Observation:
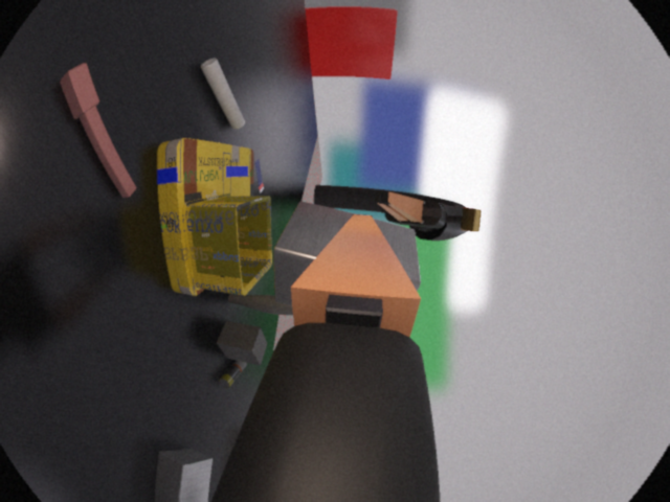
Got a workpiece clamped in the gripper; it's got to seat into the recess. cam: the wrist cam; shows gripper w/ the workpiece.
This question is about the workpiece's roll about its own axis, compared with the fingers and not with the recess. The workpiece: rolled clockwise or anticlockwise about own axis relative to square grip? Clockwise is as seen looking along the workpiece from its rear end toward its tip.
Anticlockwise

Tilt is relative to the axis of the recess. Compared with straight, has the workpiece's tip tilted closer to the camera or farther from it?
Closer to the camera.

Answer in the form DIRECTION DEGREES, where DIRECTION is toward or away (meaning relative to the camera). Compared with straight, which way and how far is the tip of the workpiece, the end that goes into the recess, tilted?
toward 4

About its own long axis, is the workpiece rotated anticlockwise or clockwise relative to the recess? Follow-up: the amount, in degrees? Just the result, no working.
Anticlockwise, 24°

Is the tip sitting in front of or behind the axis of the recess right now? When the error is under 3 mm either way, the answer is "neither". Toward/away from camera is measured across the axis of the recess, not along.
In front

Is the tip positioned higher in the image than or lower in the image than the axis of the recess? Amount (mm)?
Lower, 5.5 mm

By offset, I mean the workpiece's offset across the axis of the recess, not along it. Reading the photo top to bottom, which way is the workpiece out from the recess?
Toward the bottom

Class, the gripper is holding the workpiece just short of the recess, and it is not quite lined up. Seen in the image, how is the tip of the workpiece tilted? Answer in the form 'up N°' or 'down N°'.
up 10°

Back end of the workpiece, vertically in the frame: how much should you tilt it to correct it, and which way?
10°, up
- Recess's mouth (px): (257, 241)
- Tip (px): (287, 251)
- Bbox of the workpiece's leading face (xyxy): [273, 200, 300, 302]
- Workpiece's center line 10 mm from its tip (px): (301, 254)
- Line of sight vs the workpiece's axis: 78°
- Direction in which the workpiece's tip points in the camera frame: [-0.97, -0.24, 0.01]
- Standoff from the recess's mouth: 28.8 mm
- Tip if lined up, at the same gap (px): (293, 243)
